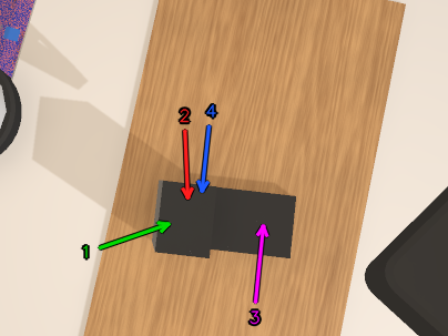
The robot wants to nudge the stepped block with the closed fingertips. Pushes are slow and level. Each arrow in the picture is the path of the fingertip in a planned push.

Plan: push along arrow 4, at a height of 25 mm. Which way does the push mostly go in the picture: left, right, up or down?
down

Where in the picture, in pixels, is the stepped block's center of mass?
(198, 217)

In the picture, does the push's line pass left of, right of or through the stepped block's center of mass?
Through it

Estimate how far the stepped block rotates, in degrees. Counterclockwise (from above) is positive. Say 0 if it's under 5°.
0
